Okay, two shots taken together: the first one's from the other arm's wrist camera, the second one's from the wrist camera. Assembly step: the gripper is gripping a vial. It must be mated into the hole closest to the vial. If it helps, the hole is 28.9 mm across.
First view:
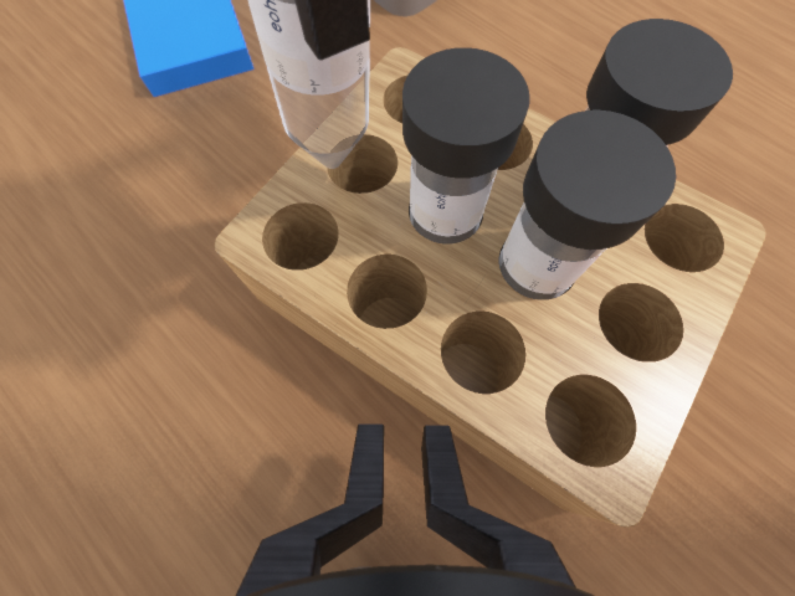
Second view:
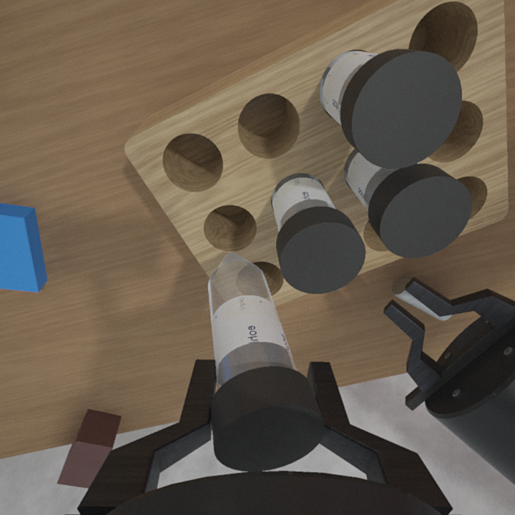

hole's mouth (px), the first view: [362, 163]
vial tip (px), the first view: [331, 160]
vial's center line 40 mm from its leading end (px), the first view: [321, 81]
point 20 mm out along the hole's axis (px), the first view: [357, 127]
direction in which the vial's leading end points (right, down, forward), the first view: [-0.07, 0.28, 0.96]
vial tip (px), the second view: [231, 257]
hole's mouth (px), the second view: [230, 229]
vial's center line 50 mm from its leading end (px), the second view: [244, 320]
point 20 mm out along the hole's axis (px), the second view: [230, 248]
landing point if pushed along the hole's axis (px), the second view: [231, 248]
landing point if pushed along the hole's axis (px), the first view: [335, 176]
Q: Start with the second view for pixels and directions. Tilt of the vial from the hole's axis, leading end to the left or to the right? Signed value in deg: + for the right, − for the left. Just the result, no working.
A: -6
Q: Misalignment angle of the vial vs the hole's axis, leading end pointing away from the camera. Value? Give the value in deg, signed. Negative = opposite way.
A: 2
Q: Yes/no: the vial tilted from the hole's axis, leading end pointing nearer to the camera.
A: no
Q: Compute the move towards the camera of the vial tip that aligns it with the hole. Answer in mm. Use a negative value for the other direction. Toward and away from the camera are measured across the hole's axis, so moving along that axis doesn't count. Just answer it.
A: 12.3
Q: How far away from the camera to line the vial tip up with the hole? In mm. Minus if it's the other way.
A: -12.3
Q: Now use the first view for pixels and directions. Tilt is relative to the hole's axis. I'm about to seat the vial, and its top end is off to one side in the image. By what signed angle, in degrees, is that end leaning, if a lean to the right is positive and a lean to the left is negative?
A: 3°
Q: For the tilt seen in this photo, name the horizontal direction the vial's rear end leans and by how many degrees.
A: Right, 3°
